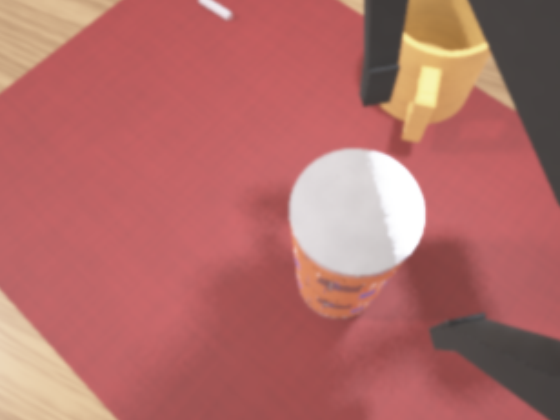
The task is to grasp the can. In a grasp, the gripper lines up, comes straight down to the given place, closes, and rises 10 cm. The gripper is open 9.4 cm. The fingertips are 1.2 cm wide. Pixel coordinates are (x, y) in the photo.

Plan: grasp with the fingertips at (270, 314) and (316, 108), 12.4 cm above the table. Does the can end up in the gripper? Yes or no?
No
